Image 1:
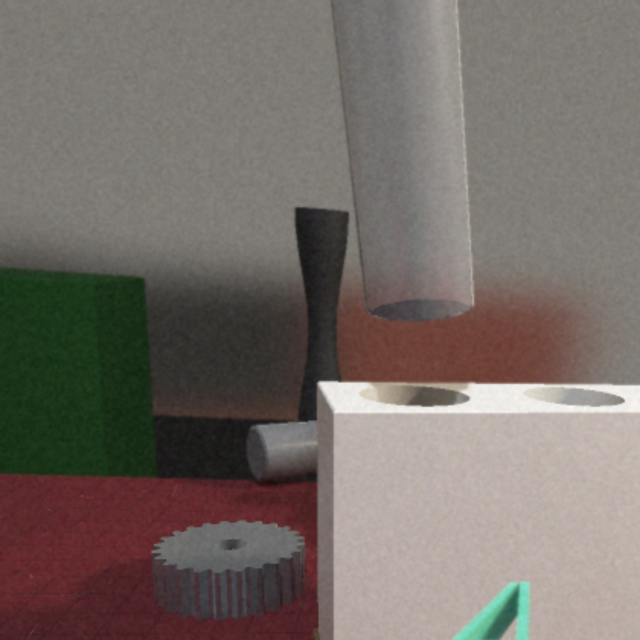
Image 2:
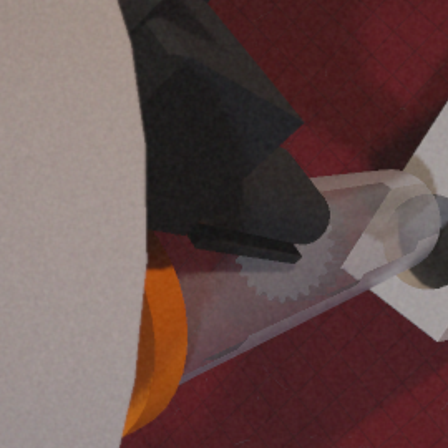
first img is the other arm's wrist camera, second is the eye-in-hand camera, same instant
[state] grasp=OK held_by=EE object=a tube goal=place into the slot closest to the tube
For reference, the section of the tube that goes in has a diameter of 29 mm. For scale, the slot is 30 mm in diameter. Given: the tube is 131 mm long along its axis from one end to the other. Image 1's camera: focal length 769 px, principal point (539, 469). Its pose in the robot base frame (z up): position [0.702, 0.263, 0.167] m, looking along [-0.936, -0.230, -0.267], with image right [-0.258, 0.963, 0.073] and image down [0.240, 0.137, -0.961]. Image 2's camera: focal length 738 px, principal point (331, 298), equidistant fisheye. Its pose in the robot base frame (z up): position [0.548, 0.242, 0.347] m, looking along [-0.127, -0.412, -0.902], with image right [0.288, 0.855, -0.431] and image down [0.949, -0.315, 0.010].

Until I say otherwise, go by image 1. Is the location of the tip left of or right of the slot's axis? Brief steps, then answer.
Tip at (420, 309), slot at (415, 395)
Gap along the axis ≈ 22.5 mm
Pushed straight in, it lands at (418, 391)
Its miss has a component of 3.0 px right
Scale that way ≈ 3.69 px/mm
Offset = 3.0 / 3.69 = 0.8 mm
So: right
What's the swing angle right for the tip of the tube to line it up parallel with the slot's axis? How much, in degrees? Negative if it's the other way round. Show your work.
Tip at (420, 309)
50 mm back along its center line: (403, 105)
If it were straight, that would be at (426, 108)
The difference has a component of 23.5 px left
At about 4.11 px/mm, that's 23.5 / 4.11 = 5.7 mm
Its back end leans asin(5.7 / 50) = 7° that way, so its tip points right
So: -7
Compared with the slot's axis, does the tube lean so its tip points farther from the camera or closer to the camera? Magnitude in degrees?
farther, 9 deg
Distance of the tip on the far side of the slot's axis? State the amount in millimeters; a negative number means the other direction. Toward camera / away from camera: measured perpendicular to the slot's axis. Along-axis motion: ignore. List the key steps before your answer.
Image 1: tip at (420, 309), slot at (415, 395)
Image 2: tip at (392, 220), slot at (428, 241)
Let g be the gap along the axis, d the offset away from image 1's camera, and s the offset to the right in image 1
s ≈ 0.8 mm
In image 1 it looks 23.1 mm out along the axis: 0.98 g + 0.18 d = 23.1
In image 2 it looks 11.1 mm out along the axis: 0.32 g + 0.77 d - 0.56 s = 11.1
Solving: g = 22.5 mm, d = 5.6 mm
So: +5.6
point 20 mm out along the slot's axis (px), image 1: (417, 320)
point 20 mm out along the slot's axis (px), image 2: (406, 237)
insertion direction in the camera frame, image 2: [0.43, -0.01, 0.90]
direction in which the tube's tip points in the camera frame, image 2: [0.41, -0.20, 0.89]
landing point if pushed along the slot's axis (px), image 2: (418, 226)
